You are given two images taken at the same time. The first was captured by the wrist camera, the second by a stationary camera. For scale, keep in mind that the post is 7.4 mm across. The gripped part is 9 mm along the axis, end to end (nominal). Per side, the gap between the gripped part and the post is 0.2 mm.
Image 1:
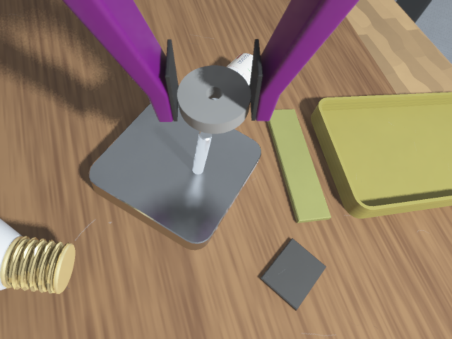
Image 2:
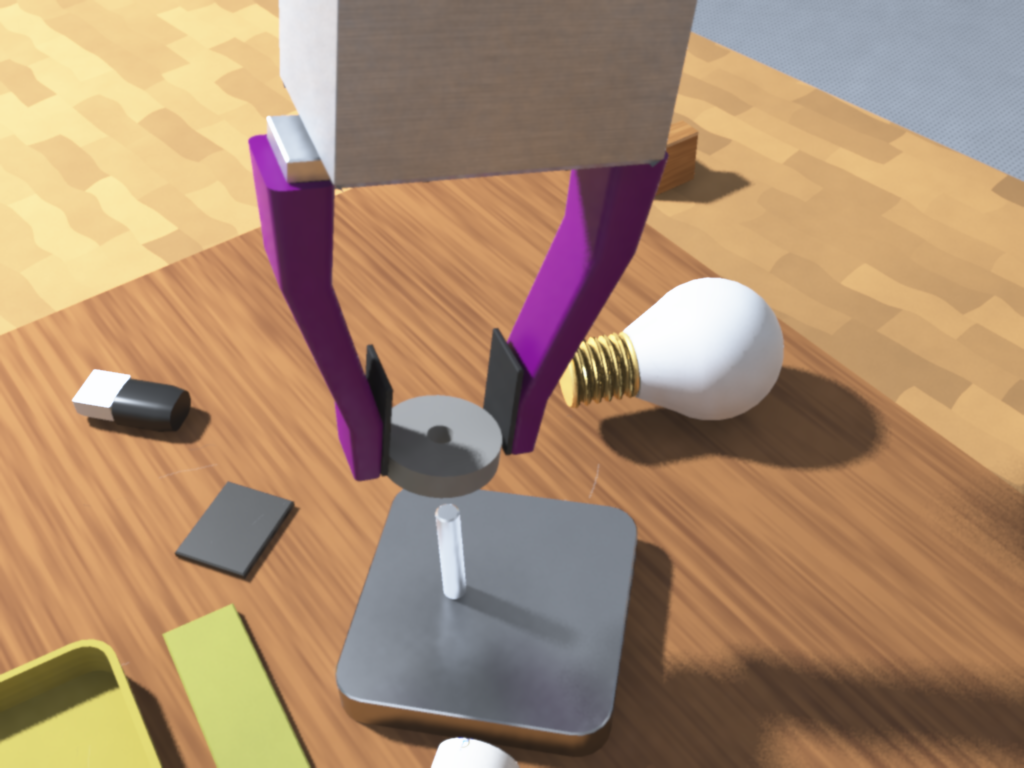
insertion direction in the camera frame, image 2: [0.02, 0.71, 0.70]
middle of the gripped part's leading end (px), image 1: [214, 104]
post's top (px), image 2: [447, 511]
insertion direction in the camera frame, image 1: [-0.18, 0.48, 0.86]
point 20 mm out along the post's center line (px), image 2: [443, 468]
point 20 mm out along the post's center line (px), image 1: [210, 111]
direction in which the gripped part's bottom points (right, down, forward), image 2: [-0.11, 0.77, 0.62]
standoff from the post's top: 26 mm
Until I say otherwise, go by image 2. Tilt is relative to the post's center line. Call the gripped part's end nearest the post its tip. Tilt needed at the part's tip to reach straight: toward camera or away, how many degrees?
Away, 4.9°
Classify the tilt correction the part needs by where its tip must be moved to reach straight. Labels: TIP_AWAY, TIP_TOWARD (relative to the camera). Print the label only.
TIP_AWAY
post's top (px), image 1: [205, 134]
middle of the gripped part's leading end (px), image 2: [438, 456]
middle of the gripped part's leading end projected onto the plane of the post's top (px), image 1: [207, 134]
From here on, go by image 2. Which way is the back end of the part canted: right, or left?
It's canted right.
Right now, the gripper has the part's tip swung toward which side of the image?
Left
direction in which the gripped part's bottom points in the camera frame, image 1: [-0.02, 0.44, 0.90]
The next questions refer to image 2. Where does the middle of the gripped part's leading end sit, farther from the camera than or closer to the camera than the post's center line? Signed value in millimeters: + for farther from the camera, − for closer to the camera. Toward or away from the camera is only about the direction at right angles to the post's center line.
0
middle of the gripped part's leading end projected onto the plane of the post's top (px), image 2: [444, 513]
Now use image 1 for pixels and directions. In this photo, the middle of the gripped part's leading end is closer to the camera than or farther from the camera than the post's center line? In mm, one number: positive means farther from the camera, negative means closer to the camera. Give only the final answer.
0
